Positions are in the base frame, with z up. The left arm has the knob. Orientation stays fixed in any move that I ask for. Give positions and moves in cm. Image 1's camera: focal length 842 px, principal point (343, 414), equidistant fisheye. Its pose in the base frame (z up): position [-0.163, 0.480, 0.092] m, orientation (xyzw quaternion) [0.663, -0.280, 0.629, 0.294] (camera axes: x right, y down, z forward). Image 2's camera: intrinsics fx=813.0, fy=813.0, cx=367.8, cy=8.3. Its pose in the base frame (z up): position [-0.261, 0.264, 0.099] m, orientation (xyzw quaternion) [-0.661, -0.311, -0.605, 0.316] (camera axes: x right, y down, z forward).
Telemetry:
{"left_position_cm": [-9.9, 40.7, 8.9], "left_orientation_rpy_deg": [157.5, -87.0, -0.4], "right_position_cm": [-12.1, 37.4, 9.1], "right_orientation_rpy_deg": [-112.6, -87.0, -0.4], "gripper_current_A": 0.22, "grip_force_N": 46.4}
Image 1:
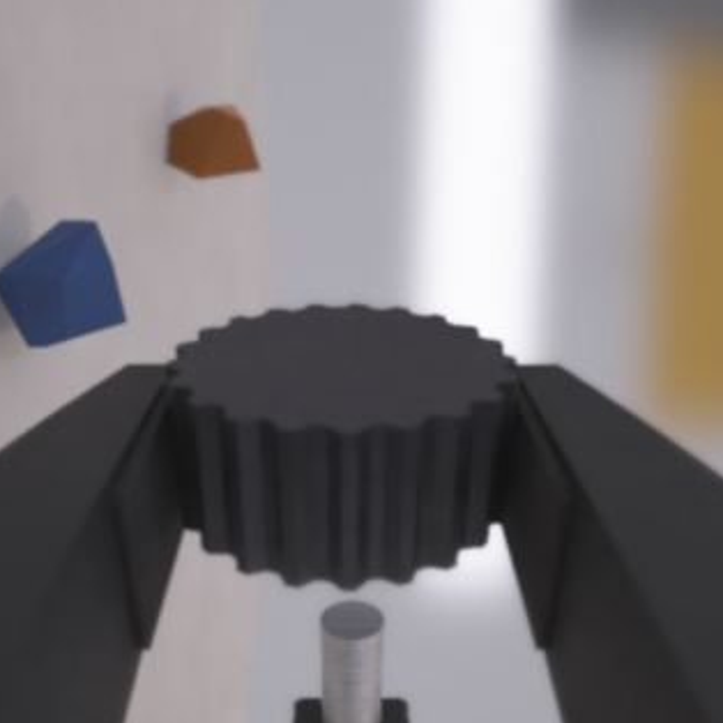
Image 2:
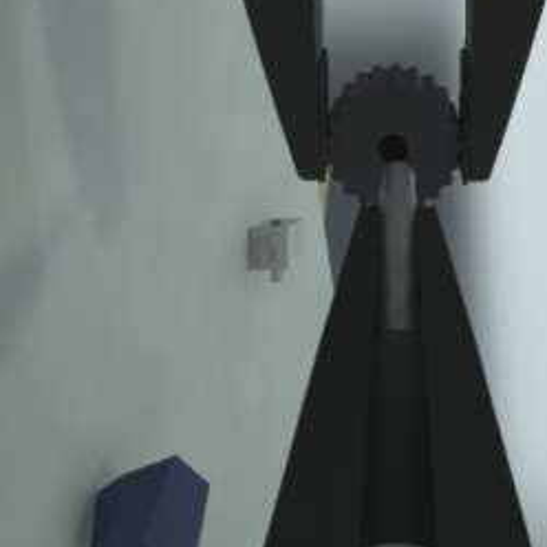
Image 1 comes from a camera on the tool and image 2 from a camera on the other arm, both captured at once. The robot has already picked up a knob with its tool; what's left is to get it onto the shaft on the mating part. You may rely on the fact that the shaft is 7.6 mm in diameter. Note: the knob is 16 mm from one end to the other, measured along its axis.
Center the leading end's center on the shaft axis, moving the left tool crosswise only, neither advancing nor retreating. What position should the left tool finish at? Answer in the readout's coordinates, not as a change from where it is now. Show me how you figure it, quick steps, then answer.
Now at [-9.9, 40.7, 8.9]
Move by [-0.1, 0.0, 0.1]
x: -9.9 - 0.1 = -10.0
y: 40.7 + 0.0 = 40.7
z: 8.9 + 0.1 = 9.0
So: [-10.0, 40.7, 9.0]
